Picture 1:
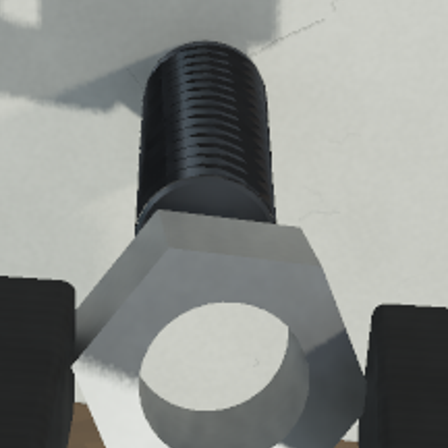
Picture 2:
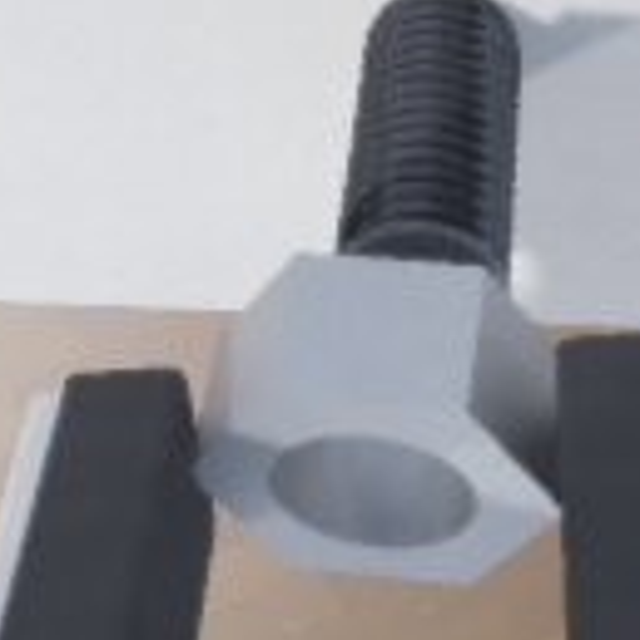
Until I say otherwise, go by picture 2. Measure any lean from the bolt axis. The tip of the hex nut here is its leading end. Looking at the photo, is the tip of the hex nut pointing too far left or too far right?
It's pointing too far right.
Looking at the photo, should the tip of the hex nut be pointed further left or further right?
It should be pointed further left.
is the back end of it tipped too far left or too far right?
left
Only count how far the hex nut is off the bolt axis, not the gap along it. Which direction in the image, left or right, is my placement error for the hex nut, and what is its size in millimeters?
Left, 1.1 mm
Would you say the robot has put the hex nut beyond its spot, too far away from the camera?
No
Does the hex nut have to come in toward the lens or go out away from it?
out
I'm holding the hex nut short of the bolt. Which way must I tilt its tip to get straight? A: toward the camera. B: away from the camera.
B
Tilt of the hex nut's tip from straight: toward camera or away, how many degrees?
Toward, 13°
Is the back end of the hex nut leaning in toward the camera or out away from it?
away
